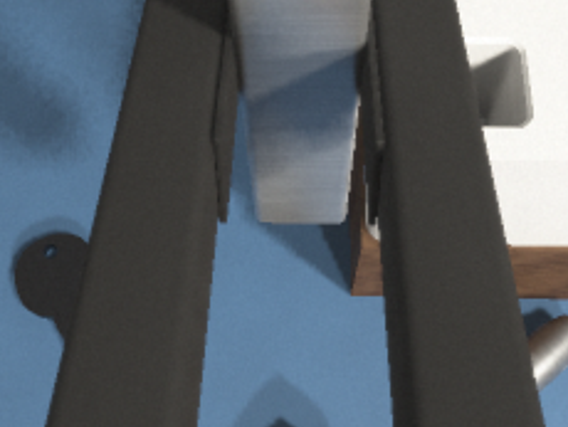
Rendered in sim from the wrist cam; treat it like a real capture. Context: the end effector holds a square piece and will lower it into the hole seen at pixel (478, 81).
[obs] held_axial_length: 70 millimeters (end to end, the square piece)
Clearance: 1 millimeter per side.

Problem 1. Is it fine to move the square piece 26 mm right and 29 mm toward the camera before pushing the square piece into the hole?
No. That move goes the wrong way. Move the square piece 26 mm right and 29 mm away from the camera. Then slide it straight in.
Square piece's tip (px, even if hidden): (300, 182)
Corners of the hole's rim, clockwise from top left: (429, 40), (520, 41), (530, 124), (434, 123)
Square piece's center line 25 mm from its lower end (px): (300, 115)
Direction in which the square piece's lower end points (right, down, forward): [0.02, 0.51, 0.86]
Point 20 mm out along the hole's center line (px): (499, 26)
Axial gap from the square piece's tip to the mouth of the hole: 5 mm
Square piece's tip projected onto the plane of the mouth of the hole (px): (300, 192)
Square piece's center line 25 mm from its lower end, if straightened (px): (301, 121)
